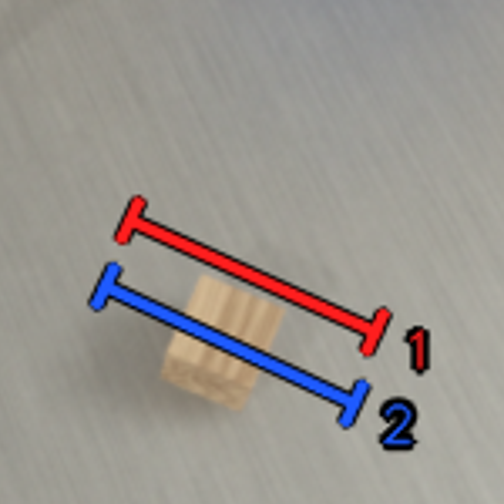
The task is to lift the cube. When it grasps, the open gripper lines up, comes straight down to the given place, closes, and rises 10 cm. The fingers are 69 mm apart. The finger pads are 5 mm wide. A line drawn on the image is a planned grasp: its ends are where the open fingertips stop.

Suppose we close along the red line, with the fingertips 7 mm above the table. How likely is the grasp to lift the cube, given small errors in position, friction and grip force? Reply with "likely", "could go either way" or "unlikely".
unlikely
